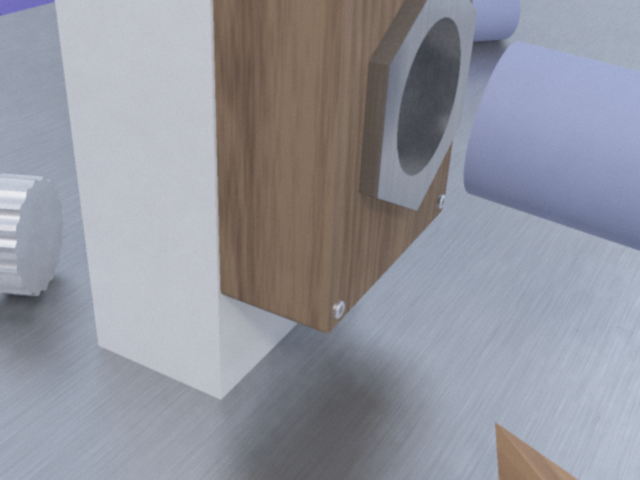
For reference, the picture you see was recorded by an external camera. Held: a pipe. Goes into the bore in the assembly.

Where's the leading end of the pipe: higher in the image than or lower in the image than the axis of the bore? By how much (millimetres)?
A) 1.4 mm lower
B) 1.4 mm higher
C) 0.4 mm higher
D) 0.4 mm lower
A

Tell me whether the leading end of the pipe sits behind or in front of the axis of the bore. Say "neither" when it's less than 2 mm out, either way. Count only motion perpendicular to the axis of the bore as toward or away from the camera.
neither

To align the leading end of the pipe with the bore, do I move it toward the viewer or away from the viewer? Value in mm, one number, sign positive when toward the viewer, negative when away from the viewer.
-0.7

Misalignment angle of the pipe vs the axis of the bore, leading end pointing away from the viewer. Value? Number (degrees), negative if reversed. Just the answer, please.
-1

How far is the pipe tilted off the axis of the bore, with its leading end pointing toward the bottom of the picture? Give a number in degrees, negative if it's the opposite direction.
-3

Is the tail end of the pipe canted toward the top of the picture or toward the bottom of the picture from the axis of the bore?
down

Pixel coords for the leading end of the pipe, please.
(494, 119)

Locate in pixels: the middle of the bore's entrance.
(430, 98)

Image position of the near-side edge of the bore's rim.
(403, 92)

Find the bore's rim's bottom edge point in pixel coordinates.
(411, 175)

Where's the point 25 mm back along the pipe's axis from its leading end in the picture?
(600, 150)

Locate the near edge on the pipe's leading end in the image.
(475, 115)

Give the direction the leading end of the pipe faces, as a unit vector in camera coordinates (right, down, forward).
[-0.87, -0.33, 0.37]

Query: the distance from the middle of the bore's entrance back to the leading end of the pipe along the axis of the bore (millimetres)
17.0 mm

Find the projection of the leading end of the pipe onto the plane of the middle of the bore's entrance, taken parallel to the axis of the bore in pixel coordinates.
(428, 104)

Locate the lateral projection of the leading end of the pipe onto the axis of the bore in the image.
(497, 113)
